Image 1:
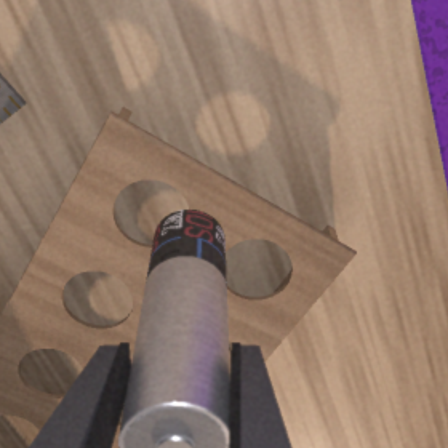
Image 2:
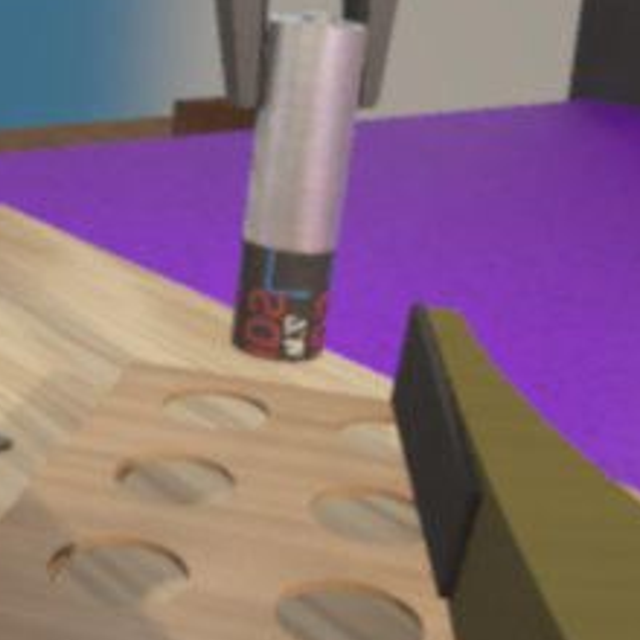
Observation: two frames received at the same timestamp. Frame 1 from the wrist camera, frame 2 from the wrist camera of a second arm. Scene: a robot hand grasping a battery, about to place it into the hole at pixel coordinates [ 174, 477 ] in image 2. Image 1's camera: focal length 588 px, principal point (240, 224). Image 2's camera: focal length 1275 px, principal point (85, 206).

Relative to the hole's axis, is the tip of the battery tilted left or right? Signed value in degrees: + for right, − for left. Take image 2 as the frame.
-2
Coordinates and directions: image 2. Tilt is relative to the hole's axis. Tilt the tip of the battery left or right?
Right
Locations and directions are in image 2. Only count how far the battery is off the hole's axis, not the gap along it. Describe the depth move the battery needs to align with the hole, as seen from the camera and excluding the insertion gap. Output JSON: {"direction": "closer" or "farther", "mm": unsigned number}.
{"direction": "closer", "mm": 37.4}
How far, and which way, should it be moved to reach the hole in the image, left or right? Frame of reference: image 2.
16.8 mm left
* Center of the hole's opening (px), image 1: (97, 300)
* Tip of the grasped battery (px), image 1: (189, 240)
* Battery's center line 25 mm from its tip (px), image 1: (185, 297)
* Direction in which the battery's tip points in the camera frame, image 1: [-0.04, -0.48, 0.87]
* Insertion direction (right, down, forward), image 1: [0.00, -0.48, 0.88]
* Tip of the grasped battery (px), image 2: (275, 347)
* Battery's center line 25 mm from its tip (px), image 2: (291, 226)
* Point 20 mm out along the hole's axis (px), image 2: (181, 370)
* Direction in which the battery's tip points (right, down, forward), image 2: [-0.09, 0.97, 0.23]
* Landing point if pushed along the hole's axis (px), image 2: (270, 406)
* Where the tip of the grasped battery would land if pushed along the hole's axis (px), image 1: (193, 217)
